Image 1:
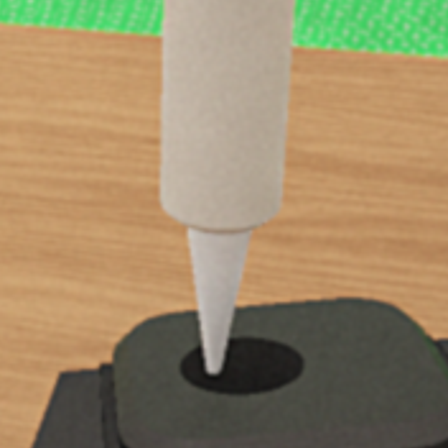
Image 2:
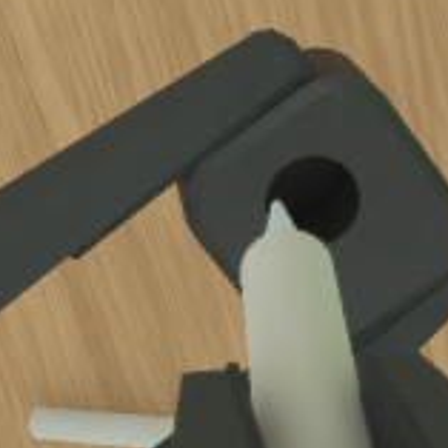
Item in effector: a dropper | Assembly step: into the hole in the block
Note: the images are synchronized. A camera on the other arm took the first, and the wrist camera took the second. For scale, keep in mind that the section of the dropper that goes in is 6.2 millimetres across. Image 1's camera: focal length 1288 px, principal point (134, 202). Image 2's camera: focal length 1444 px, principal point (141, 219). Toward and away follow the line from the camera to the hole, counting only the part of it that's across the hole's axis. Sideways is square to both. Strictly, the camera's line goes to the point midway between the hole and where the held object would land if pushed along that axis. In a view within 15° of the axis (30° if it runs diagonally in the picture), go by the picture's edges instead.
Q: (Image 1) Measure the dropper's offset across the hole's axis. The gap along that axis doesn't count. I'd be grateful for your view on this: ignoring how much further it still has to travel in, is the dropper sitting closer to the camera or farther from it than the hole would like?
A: closer
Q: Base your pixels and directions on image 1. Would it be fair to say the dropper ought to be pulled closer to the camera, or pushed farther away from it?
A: pushed
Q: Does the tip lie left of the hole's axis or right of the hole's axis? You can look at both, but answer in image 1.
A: left
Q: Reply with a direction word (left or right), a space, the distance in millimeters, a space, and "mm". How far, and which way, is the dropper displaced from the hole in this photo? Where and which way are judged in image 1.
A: left 2.7 mm
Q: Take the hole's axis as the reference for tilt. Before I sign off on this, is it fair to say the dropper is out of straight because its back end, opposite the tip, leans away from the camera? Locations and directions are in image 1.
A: No
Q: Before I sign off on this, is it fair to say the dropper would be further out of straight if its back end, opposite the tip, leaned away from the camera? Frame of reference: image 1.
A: No
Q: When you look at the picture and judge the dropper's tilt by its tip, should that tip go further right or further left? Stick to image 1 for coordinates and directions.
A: The tip should go further right.
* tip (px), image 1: (213, 369)
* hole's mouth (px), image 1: (241, 364)
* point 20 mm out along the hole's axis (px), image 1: (233, 169)
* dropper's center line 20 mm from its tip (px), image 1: (221, 178)
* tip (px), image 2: (276, 205)
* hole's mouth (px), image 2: (312, 201)
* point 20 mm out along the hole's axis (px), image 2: (341, 253)
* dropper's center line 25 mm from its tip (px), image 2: (291, 300)
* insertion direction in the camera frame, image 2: [-0.05, -0.31, 0.95]
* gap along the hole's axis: 1.7 mm
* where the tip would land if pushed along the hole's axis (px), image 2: (274, 201)
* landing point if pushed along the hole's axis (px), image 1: (214, 385)
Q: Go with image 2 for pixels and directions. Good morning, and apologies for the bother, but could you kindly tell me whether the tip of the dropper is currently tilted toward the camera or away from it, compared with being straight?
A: Toward
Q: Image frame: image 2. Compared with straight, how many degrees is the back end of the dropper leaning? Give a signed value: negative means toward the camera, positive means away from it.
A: +5°
